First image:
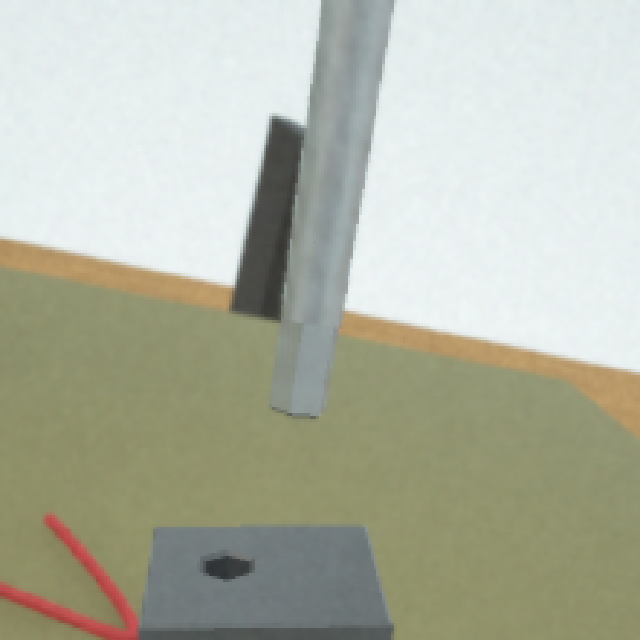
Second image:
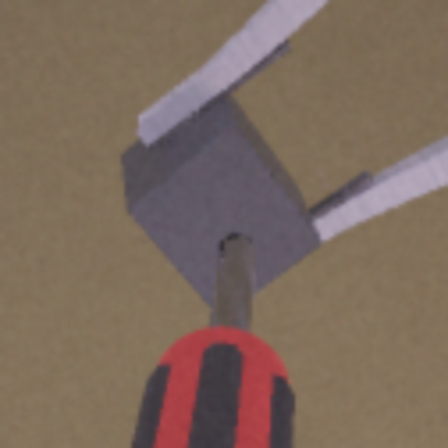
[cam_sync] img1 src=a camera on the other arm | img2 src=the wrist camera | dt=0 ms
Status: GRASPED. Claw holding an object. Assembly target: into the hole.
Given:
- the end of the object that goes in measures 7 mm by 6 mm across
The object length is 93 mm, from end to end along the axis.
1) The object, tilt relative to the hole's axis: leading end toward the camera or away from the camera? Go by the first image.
Toward

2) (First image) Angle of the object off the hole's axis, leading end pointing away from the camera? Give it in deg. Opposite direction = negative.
-6.9

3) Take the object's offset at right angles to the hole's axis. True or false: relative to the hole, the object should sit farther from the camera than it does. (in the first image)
True

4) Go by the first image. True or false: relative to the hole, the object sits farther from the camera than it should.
False

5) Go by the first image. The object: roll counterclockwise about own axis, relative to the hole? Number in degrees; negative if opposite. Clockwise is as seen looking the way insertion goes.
-18.6

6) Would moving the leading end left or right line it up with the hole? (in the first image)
Left

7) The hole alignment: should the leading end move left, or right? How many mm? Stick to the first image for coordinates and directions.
8.9 mm left

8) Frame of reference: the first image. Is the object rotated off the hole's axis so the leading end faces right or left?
Left

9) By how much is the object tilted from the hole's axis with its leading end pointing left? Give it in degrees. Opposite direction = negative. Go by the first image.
+7.5
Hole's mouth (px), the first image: (226, 564)
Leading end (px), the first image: (297, 412)
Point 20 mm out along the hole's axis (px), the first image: (223, 418)
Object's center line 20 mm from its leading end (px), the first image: (325, 219)
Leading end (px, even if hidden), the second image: (238, 252)
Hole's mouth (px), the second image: (235, 250)
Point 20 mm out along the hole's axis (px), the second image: (248, 293)
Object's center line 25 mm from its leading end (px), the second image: (231, 309)
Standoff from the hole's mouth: 22.1 mm
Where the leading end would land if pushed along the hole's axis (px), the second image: (225, 207)
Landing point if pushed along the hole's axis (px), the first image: (293, 577)
